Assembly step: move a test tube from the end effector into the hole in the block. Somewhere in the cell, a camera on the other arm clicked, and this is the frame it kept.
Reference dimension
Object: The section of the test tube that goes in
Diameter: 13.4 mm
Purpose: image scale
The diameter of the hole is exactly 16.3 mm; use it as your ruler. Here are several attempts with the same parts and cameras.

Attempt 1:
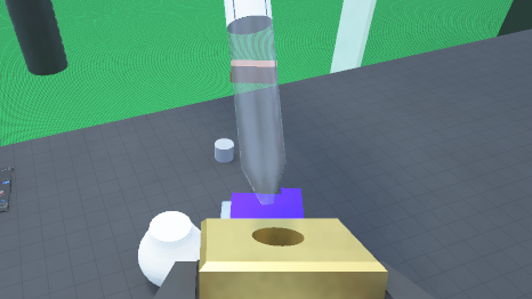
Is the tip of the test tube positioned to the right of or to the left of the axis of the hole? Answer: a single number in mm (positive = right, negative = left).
-4
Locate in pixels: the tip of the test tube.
(267,204)
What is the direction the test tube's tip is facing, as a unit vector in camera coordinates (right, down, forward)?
[0.10, 0.99, 0.04]

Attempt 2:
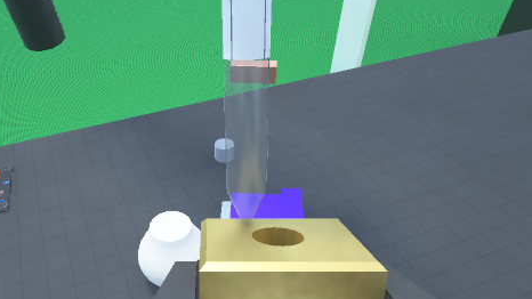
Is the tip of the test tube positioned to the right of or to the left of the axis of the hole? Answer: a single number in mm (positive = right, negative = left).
-11
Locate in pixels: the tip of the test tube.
(246,220)
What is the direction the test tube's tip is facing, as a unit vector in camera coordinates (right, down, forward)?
[0.04, 0.90, 0.44]

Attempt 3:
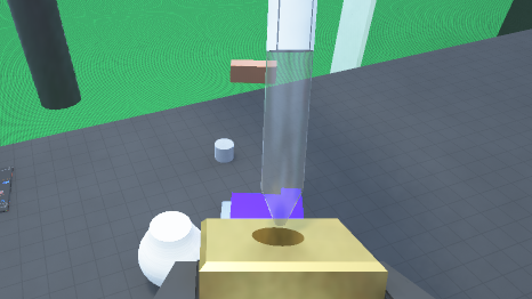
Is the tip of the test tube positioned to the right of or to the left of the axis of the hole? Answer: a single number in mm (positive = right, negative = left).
0
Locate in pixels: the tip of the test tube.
(279,224)
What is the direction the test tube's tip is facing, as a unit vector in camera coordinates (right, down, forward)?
[0.00, 0.95, 0.30]

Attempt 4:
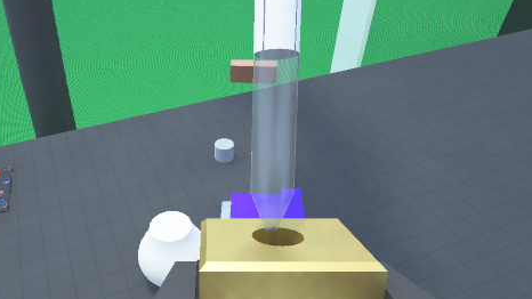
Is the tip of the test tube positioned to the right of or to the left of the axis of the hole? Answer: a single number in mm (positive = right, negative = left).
-2
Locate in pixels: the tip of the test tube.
(270,230)
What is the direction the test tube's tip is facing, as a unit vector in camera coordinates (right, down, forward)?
[-0.01, 0.99, 0.14]

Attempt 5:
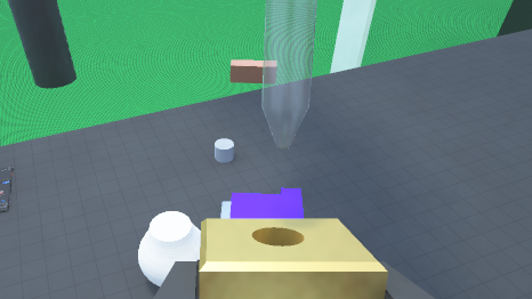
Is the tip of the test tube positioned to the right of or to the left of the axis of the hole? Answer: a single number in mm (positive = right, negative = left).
0
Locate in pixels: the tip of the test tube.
(282,148)
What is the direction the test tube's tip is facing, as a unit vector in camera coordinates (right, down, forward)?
[0.00, 0.95, 0.30]

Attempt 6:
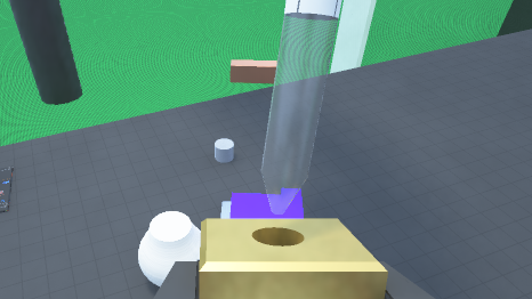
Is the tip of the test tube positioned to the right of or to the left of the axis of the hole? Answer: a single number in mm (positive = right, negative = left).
-1
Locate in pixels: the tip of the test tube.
(277,212)
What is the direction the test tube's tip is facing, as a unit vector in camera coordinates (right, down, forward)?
[-0.10, 0.93, 0.35]
